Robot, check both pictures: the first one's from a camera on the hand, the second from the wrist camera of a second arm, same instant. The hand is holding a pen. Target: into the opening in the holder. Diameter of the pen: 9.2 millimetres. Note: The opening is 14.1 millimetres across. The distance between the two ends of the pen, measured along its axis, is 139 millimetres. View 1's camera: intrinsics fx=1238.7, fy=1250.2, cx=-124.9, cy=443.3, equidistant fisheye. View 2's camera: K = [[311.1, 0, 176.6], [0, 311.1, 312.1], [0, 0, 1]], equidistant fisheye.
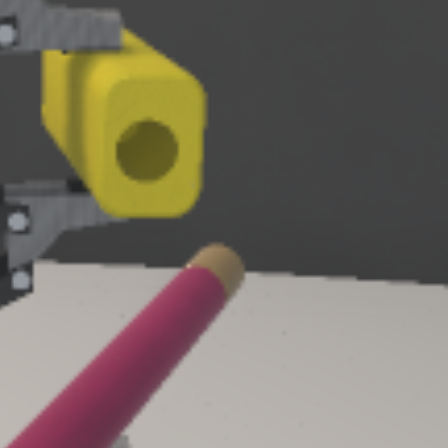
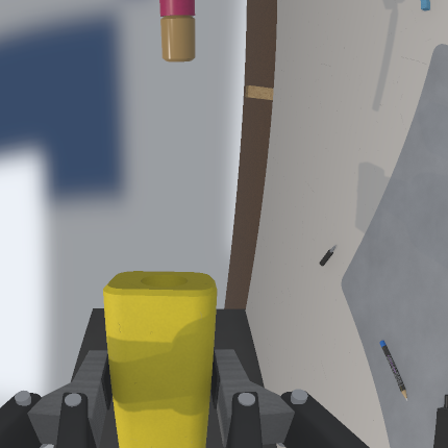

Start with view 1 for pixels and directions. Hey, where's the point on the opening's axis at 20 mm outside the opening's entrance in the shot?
(170, 175)
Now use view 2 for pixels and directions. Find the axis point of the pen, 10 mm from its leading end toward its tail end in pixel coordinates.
(178, 28)
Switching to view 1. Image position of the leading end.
(220, 269)
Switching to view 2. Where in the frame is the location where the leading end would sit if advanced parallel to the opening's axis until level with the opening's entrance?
(176, 283)
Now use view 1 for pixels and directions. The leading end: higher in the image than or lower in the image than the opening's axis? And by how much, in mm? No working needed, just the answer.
Lower, 4 mm
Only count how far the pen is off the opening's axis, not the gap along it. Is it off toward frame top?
No
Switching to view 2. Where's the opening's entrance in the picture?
(164, 280)
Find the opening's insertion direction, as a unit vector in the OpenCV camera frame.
[-0.01, 0.94, 0.35]
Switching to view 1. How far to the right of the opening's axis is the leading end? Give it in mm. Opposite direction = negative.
-3
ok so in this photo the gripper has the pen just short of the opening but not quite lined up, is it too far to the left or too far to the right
too far to the left
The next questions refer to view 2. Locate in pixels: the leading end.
(178, 60)
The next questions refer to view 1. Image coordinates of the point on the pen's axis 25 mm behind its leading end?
(178, 316)
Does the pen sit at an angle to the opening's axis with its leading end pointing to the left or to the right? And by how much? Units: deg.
Right, 31 degrees
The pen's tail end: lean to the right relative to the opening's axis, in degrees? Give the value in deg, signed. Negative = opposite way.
-31
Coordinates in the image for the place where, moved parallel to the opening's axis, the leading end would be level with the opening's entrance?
(134, 167)
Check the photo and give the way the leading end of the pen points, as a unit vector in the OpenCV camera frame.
[0.49, -0.40, 0.77]
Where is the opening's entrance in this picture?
(147, 151)
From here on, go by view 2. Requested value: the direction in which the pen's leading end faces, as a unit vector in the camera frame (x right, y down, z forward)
[0.03, 0.61, 0.79]
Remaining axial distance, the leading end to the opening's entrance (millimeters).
66 mm
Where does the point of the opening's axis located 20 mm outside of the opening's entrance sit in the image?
(164, 213)
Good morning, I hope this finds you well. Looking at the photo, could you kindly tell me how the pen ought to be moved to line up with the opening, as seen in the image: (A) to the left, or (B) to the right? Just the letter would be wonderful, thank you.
A
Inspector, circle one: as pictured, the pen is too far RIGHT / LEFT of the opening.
Right
